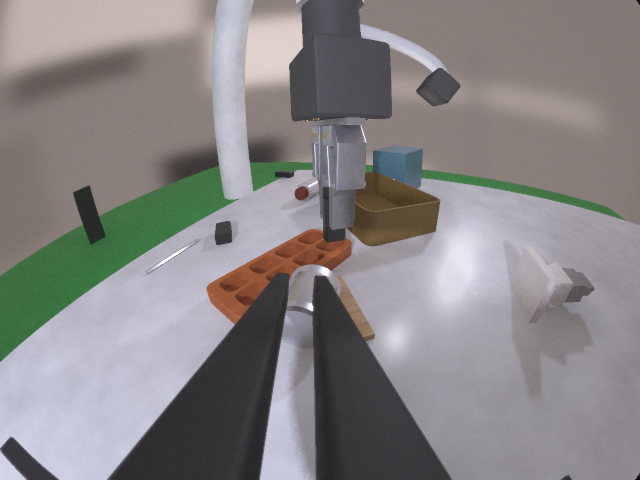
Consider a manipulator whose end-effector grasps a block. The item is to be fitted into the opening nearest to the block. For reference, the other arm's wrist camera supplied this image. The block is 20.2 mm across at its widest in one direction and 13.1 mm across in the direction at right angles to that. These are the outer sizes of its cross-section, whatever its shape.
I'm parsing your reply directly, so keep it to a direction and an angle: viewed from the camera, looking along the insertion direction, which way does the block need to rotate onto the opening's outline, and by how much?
counterclockwise 33°
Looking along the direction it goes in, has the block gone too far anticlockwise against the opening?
No
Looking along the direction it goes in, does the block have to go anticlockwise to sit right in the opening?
Yes
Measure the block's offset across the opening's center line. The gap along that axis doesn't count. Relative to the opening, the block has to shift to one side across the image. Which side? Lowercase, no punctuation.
left
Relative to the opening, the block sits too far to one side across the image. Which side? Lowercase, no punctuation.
right
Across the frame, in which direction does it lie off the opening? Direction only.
right
